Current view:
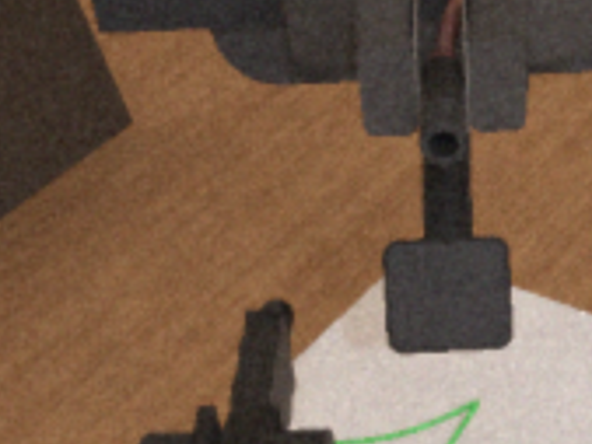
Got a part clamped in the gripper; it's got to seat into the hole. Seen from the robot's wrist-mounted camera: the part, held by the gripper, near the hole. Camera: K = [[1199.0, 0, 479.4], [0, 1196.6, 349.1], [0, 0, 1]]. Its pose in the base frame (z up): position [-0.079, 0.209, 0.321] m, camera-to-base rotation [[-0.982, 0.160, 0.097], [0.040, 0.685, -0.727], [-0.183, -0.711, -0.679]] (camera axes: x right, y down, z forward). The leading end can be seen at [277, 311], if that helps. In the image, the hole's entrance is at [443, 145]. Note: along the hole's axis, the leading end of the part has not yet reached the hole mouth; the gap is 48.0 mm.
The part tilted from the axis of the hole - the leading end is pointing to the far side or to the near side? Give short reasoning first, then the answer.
If it were straight, the part would be seen about 38° from end-on
It's seen about 43° from end-on
Its rear end leans 43 - 38 = 5° to the far side, so its leading end points to the near side
Final answer: near side
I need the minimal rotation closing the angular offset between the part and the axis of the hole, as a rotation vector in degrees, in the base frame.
[5, 0, 2]
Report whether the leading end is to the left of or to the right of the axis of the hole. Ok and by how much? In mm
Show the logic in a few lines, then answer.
Leading end at [277, 311], hole at [443, 145]
Gap along the axis ≈ 48.0 mm
Pushed straight in, it lands at [310, 113]
Its miss has a component of 134.6 px left
Scale that way ≈ 6.71 px/mm
Offset = 134.6 / 6.71 = 20.1 mm
Final answer: left, 20.1 mm
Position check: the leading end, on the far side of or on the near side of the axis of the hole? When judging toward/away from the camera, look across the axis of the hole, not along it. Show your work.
Leading end at [277, 311], hole at [443, 145]
Gap along the axis ≈ 48.0 mm
Pushed straight in, it lands at [310, 113]
Its miss has a component of 19.3 px to the near side
Scale that way ≈ 5.91 px/mm
Offset = 19.3 / 5.91 = 3.3 mm
Final answer: near side
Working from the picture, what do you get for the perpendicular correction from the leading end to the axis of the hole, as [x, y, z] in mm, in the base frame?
[-18.1, 0.6, -9.2]
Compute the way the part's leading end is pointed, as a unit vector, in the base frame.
[-0.03, -1.00, 0.01]
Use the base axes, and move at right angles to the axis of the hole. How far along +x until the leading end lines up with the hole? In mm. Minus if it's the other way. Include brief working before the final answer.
Move right ≈ 20.1 mm, along [-0.95, 0.02, -0.30]
Move to the far side ≈ 3.3 mm, along [0.30, 0.06, -0.95]
x: 20.1 × -0.95 + 3.3 × 0.3 = -18.1 mm
Final answer: -18.1
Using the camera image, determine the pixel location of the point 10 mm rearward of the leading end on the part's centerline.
[267, 371]
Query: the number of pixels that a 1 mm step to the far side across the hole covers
5.8
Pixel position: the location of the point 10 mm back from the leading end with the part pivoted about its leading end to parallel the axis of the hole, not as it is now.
[268, 366]
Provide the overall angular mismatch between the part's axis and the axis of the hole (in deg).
5 degrees
